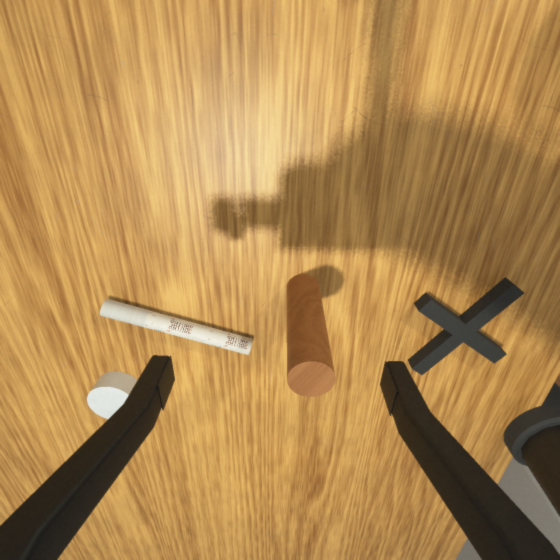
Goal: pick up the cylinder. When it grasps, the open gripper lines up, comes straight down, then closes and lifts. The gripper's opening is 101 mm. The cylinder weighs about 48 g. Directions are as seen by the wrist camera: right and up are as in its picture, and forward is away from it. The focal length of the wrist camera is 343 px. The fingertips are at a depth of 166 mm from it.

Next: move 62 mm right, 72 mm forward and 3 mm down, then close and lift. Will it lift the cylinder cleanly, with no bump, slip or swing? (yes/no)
no

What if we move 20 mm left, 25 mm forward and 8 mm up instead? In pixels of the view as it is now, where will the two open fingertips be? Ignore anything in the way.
[150, 341] and [332, 346]

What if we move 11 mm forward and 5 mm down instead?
[180, 372] and [376, 376]

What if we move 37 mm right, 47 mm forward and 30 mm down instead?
[256, 396] and [419, 400]
